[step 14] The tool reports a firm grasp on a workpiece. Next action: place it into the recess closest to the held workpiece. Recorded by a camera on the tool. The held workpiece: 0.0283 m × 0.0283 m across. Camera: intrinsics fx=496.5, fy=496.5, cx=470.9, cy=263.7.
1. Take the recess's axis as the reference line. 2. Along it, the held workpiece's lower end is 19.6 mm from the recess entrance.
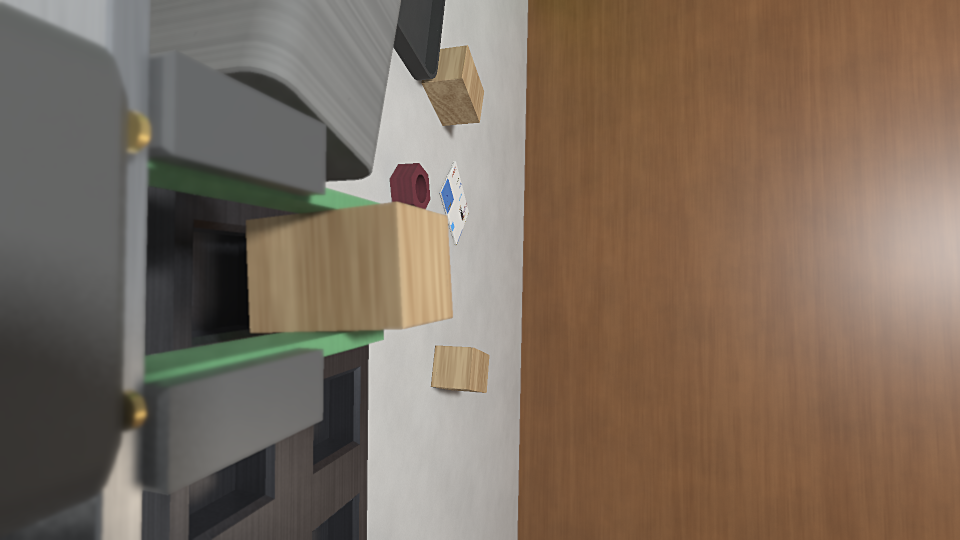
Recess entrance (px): (239, 281)
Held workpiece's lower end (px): (286, 276)
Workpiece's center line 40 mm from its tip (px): (415, 266)
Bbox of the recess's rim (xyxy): [197, 227, 274, 338]
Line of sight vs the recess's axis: 47.7 deg
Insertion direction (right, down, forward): [-0.95, 0.00, 0.30]
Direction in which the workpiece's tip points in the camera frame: [-0.94, 0.07, 0.35]
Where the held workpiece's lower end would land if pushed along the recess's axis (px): (228, 275)
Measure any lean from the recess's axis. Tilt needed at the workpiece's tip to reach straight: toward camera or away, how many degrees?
Toward, 3.2°
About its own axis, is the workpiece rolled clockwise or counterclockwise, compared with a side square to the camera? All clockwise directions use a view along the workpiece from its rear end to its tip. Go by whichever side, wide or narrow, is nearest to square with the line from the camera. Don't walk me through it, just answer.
Clockwise
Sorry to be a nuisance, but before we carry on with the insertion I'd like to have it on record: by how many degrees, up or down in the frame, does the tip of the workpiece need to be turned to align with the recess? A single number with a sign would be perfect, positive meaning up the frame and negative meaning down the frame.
+3.7°
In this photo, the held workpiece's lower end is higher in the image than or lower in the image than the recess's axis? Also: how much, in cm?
Higher, 0.18 cm
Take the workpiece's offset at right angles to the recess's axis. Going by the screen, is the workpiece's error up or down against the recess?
The error is up on the screen.
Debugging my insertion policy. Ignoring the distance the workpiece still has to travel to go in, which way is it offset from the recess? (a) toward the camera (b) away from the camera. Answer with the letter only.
a
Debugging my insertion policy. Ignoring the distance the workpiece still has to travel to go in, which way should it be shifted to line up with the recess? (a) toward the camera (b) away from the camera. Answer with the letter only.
b
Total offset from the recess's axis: 0.46 cm
